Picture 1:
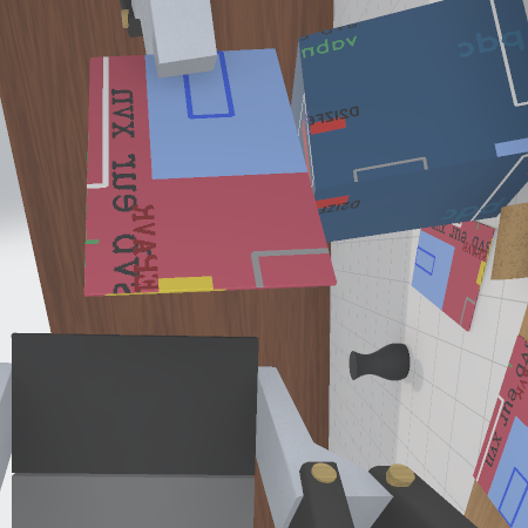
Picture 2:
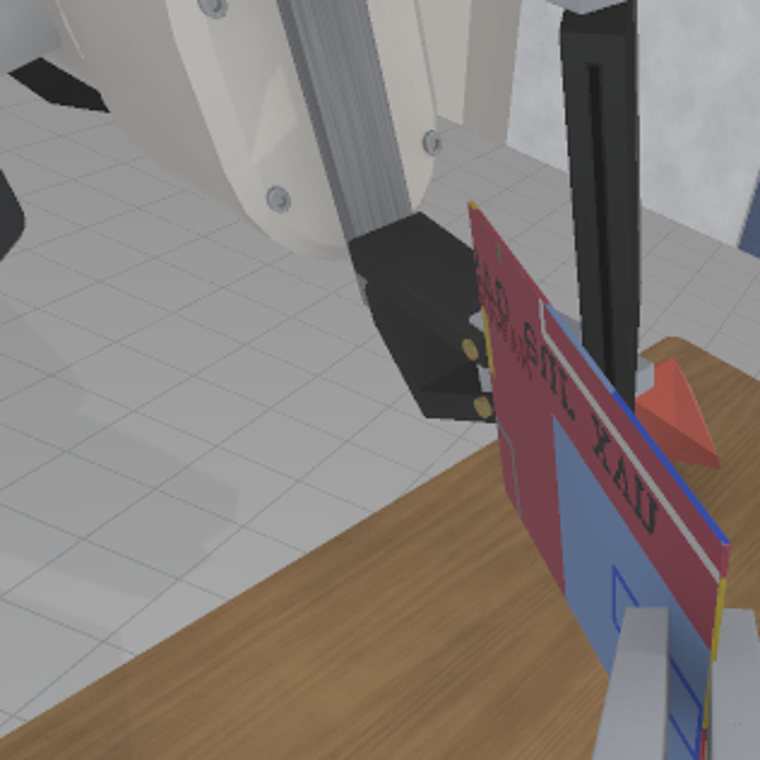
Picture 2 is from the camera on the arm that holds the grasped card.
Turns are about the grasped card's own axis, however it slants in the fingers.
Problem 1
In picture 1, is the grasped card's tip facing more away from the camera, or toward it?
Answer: toward
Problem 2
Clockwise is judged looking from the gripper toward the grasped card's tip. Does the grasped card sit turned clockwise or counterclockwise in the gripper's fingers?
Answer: clockwise
